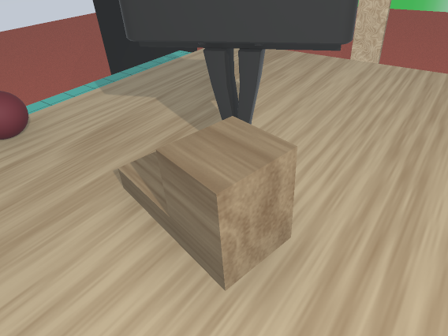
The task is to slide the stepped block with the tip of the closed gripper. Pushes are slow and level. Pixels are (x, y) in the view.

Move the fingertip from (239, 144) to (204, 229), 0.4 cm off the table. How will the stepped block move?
It slides, and turns counterclockwise by about 30° (seen from above).
